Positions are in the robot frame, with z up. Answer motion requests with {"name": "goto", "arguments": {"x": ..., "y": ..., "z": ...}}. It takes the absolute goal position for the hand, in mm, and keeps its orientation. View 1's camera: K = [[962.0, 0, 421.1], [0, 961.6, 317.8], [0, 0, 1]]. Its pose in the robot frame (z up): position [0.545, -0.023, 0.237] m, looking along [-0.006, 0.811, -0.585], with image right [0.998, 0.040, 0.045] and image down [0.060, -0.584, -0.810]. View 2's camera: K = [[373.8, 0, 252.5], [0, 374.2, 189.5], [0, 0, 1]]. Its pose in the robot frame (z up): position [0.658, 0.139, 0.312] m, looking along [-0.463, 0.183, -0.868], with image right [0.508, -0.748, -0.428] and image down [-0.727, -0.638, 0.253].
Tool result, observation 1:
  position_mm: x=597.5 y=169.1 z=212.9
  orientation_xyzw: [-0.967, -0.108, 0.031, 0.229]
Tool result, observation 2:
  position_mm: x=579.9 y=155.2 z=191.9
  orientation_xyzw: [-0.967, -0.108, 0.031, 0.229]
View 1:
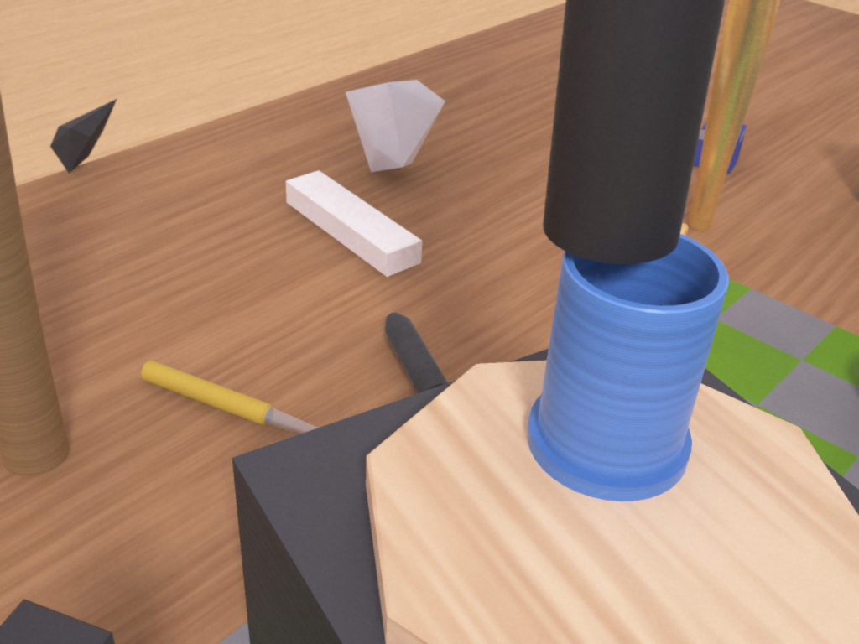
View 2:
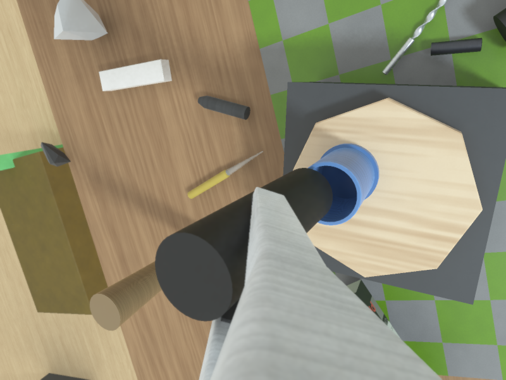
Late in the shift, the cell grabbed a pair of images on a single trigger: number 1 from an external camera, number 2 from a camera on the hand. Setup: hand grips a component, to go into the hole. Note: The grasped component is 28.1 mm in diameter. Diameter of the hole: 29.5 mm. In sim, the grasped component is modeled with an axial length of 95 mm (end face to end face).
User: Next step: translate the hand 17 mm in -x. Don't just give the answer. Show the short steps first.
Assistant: Now at x=579.9 y=155.2 z=191.9
Move by x=-17.0 y=0.0 z=0.0
x: 579.9 - 17.0 = 562.9
y: 155.2 + 0.0 = 155.2
z: 191.9 + 0.0 = 191.9
Final answer: {"name": "goto", "arguments": {"x": 562.9, "y": 155.2, "z": 191.9}}
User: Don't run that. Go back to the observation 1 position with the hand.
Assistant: {"name": "goto", "arguments": {"x": 597.5, "y": 169.1, "z": 212.9}}
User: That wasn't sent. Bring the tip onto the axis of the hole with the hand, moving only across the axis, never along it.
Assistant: {"name": "goto", "arguments": {"x": 586.5, "y": 147.1, "z": 191.9}}
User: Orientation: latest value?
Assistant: [-0.967, -0.108, 0.031, 0.229]
